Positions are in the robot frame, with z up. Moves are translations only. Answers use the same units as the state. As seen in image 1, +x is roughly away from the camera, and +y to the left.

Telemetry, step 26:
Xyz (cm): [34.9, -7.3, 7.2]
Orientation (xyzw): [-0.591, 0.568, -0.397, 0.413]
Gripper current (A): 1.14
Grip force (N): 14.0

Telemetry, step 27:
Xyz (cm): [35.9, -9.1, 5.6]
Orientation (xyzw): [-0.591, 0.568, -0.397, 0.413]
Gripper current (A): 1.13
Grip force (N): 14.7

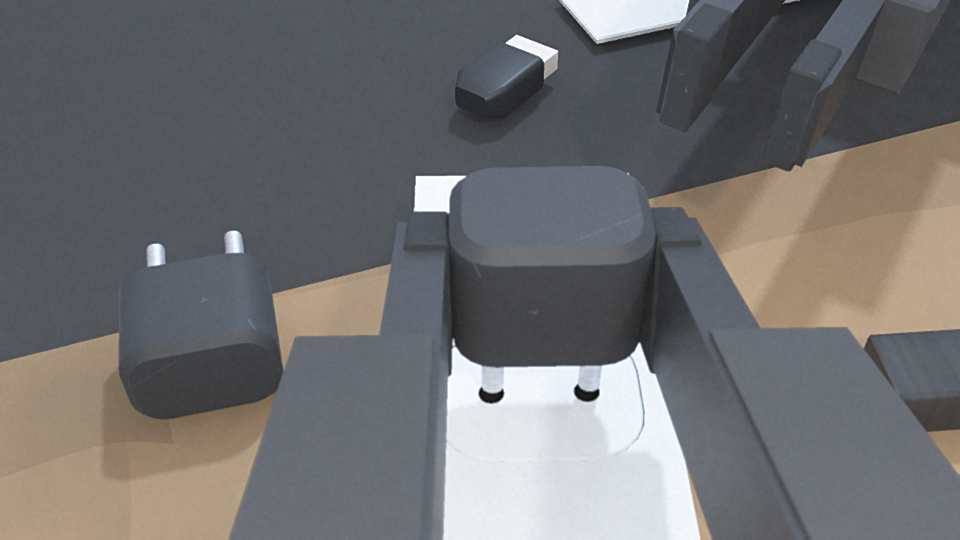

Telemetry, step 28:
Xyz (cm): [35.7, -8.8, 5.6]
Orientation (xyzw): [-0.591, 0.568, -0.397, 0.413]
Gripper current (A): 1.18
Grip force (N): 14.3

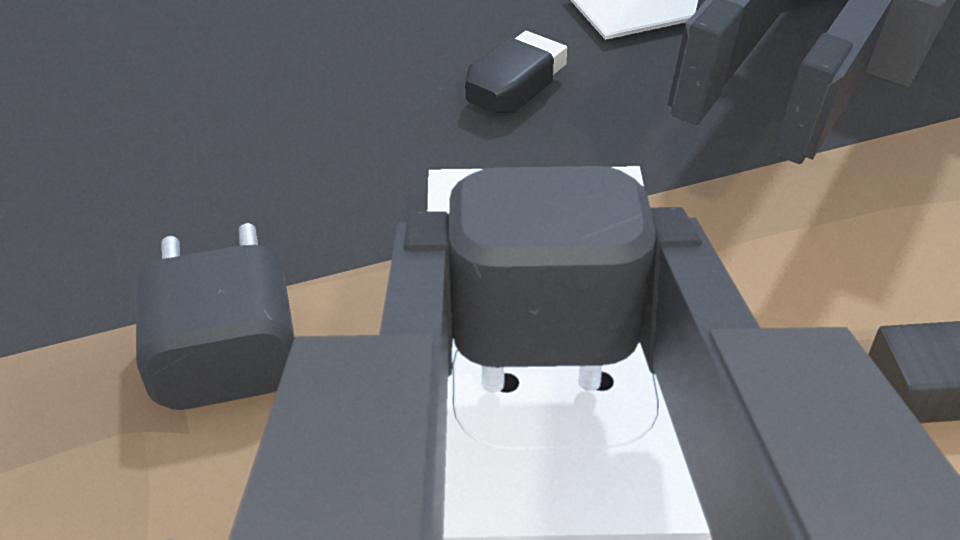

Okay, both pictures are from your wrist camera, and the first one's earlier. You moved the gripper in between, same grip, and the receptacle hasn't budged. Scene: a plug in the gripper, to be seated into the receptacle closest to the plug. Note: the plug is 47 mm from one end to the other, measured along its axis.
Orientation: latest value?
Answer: [-0.591, 0.568, -0.397, 0.413]

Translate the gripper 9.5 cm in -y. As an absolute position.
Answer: [35.7, -18.3, 5.6]
